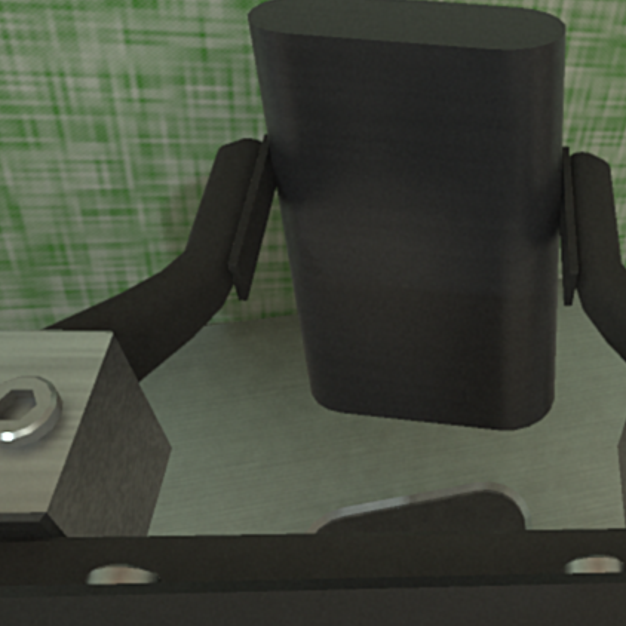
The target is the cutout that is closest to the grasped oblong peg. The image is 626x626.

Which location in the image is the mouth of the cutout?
[416, 538]

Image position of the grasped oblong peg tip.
[432, 387]

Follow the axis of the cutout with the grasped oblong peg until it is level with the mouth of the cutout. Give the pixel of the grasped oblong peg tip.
[438, 501]

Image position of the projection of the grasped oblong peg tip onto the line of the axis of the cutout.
[407, 425]

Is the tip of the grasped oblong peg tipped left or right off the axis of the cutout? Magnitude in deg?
Right, 1 deg

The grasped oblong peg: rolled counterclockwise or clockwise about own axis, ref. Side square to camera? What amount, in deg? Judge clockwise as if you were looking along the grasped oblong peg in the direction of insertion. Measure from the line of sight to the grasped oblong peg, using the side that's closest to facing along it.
Clockwise, 17 deg

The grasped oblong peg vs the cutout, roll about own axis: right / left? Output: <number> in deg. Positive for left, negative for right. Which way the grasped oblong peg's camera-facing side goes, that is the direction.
22

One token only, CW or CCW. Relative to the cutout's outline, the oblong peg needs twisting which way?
CCW

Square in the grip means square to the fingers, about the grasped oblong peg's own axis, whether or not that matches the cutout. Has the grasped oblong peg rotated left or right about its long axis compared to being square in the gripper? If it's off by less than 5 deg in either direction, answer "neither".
Left

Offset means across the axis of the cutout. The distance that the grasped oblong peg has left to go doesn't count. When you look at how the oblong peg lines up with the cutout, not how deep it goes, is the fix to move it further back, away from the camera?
No

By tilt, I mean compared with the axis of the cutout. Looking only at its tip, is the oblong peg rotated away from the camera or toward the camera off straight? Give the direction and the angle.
Toward the camera, 9°

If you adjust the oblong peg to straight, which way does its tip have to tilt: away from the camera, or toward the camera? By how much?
Away from the camera, 9 degrees

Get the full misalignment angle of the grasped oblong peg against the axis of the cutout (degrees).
9 deg

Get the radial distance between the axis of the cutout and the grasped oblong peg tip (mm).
7.3 mm
